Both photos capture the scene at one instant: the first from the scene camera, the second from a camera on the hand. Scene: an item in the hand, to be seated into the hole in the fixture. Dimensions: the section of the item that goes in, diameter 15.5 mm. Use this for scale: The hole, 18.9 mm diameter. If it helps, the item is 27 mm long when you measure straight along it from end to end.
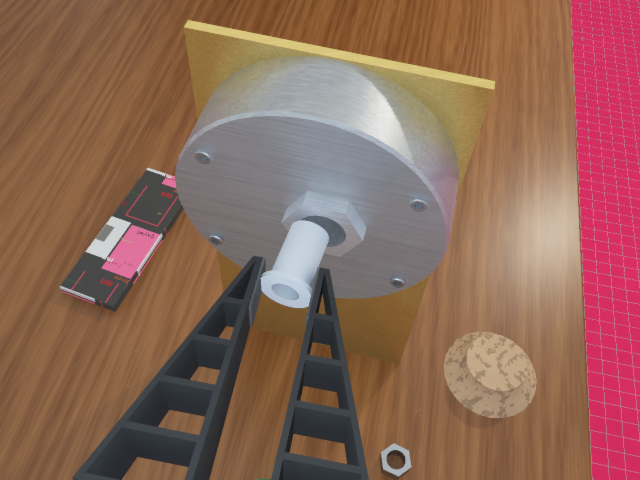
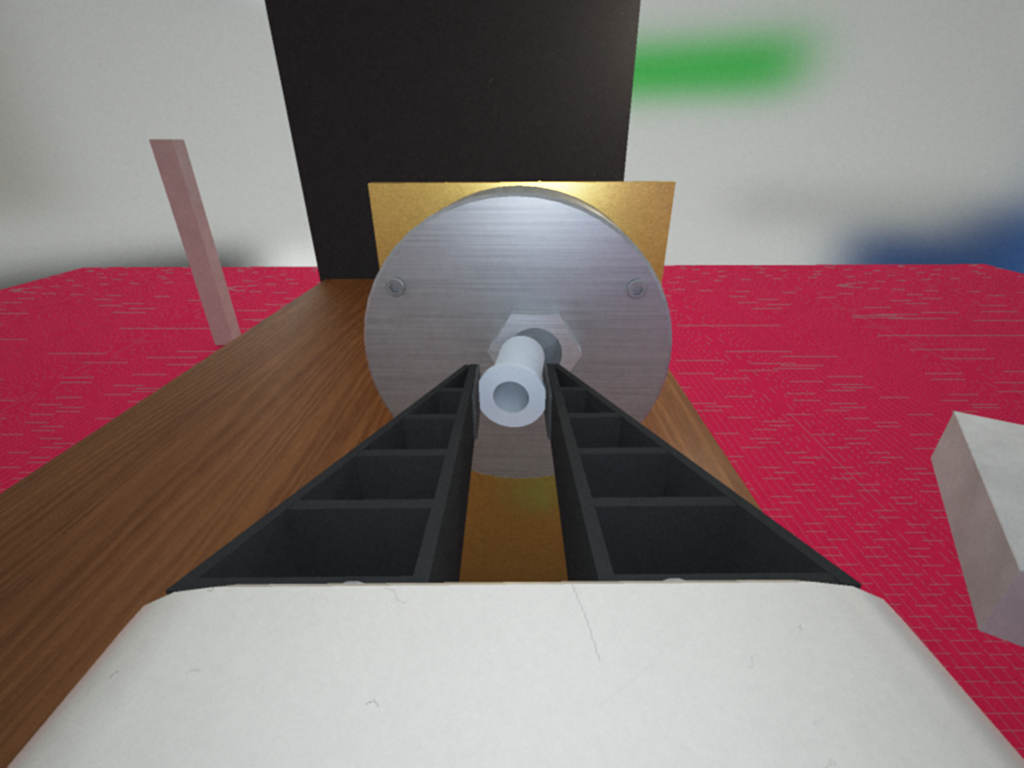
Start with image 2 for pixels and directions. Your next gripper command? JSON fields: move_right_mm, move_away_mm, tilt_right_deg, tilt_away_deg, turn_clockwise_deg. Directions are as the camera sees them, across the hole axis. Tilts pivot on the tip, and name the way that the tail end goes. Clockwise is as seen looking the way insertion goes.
{"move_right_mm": 4.3, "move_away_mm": -0.7, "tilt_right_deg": 4, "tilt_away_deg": -2, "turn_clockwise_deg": 0}
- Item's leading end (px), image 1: (309, 233)
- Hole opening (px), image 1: (321, 231)
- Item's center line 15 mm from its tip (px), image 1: (296, 264)
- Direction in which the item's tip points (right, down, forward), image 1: [0.31, -0.78, 0.54]
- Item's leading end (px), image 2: (522, 356)
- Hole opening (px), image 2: (534, 353)
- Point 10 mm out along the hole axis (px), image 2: (534, 365)
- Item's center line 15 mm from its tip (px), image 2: (516, 377)
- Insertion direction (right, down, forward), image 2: [0.06, -0.45, 0.89]
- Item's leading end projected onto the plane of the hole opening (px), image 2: (522, 354)
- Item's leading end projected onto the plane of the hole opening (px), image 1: (311, 229)
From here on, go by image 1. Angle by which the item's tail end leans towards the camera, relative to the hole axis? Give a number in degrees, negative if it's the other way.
-3
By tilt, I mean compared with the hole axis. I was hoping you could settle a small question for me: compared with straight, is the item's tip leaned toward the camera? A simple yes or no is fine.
Yes
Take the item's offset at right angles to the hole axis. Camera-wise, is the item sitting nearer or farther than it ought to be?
farther
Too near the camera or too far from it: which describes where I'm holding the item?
Too far from it.
